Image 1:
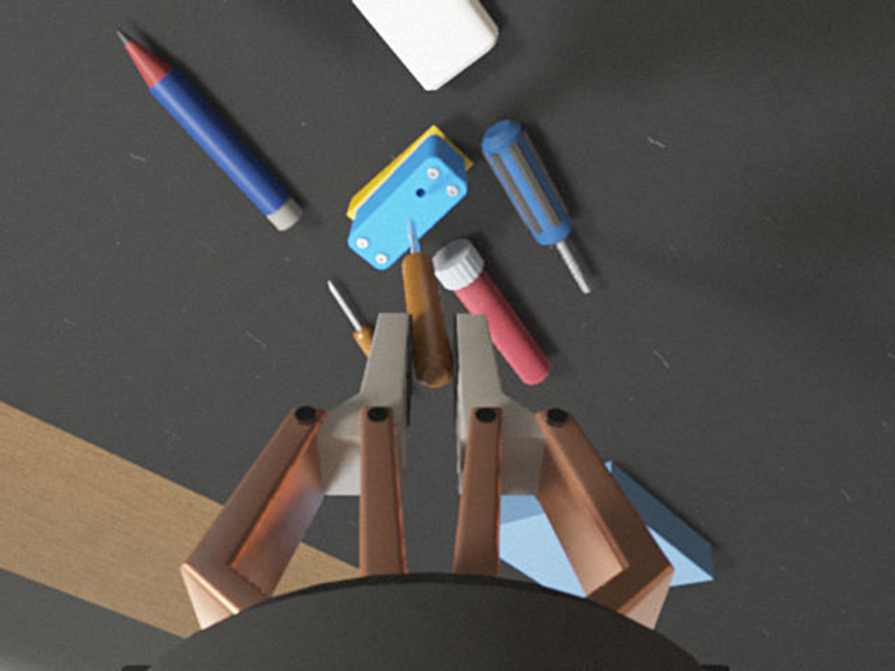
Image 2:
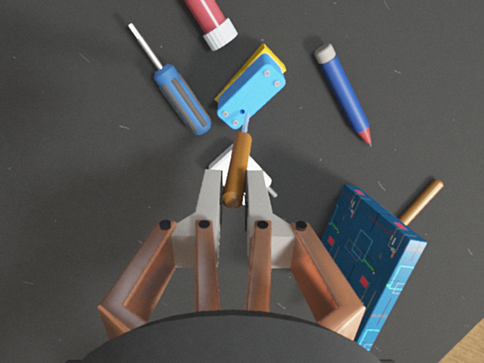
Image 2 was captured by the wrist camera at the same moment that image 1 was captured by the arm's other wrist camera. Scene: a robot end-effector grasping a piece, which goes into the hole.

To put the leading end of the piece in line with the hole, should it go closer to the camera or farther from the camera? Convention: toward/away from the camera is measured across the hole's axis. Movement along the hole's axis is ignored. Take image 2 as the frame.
Farther

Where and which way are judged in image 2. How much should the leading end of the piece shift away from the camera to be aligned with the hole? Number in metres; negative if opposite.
0.0051

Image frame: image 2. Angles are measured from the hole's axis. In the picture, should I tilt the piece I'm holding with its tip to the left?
Yes

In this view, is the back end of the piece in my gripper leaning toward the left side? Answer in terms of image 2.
Yes

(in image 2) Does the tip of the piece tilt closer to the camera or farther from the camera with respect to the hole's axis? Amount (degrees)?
1 degree closer

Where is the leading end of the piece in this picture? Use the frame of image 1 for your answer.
(410, 218)

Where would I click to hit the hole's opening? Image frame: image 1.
(420, 193)

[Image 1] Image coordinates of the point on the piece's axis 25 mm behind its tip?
(415, 247)

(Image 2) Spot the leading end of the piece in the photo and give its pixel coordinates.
(247, 111)

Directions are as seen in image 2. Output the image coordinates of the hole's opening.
(242, 111)

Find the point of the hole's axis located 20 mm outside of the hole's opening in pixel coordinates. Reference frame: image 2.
(242, 124)

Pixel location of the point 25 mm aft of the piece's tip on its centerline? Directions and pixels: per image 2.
(244, 128)

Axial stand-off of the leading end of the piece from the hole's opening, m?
0.0112 m

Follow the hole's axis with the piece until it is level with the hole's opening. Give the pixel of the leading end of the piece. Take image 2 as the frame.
(247, 104)

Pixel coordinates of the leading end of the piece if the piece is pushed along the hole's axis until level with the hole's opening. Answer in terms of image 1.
(411, 205)
